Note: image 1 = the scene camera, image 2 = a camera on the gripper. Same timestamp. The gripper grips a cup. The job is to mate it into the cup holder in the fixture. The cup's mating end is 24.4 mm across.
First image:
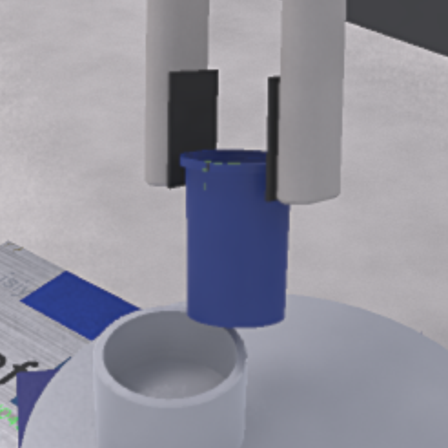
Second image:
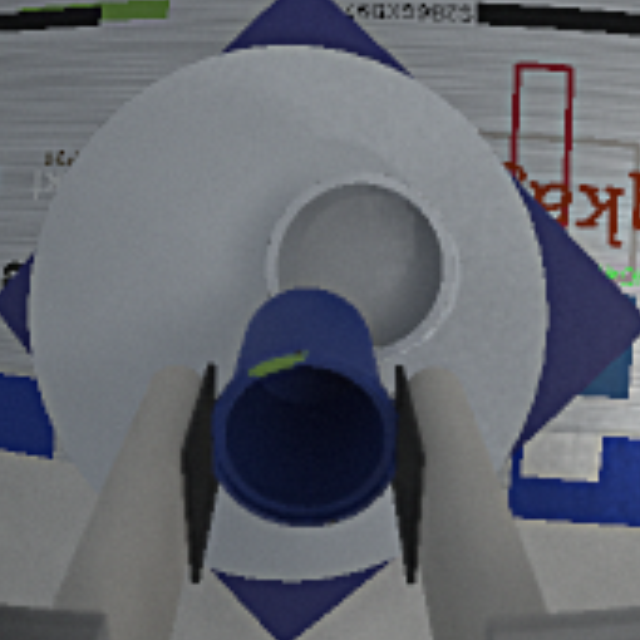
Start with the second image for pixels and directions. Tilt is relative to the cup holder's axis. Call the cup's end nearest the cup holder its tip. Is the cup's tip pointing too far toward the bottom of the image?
No
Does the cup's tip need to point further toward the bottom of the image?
Yes
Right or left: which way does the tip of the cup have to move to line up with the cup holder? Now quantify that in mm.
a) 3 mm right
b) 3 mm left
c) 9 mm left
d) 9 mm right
d
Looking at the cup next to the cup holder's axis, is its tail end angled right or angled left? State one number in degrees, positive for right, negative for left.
+11
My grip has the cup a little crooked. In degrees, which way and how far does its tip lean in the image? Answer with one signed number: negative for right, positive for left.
11°
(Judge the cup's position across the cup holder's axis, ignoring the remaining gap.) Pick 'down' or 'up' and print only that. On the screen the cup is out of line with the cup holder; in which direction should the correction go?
up
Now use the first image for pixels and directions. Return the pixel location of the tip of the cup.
[235, 314]
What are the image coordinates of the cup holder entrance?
[170, 352]
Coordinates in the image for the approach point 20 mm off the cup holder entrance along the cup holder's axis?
[169, 285]
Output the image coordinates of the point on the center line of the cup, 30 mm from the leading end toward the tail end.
[238, 194]
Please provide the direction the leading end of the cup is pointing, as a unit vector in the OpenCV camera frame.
[-0.02, 0.99, 0.10]
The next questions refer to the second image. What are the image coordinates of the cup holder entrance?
[358, 267]
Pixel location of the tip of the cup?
[307, 348]
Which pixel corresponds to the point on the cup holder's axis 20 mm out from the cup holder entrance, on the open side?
[339, 261]
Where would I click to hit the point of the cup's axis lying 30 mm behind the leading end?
[305, 418]
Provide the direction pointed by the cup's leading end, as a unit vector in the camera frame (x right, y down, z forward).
[-0.02, -0.31, 0.95]
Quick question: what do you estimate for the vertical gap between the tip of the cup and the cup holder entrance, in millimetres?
6 mm
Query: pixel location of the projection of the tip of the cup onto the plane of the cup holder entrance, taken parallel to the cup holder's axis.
[313, 347]
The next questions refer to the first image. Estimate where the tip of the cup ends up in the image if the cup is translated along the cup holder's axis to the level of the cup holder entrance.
[235, 331]
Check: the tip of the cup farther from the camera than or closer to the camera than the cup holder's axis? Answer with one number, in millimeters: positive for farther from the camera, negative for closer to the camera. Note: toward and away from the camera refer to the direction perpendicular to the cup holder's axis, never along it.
+8
